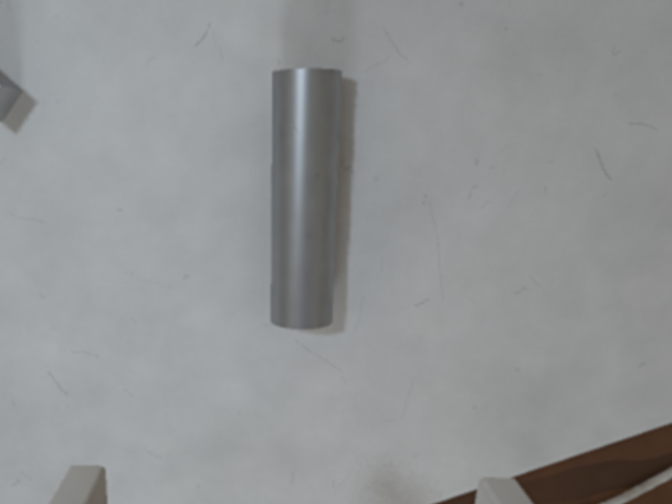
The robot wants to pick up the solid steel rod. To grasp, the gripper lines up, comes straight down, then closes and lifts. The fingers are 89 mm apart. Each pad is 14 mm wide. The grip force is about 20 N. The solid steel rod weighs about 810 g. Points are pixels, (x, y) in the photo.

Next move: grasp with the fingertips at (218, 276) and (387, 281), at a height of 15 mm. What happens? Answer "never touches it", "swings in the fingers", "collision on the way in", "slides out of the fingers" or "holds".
swings in the fingers
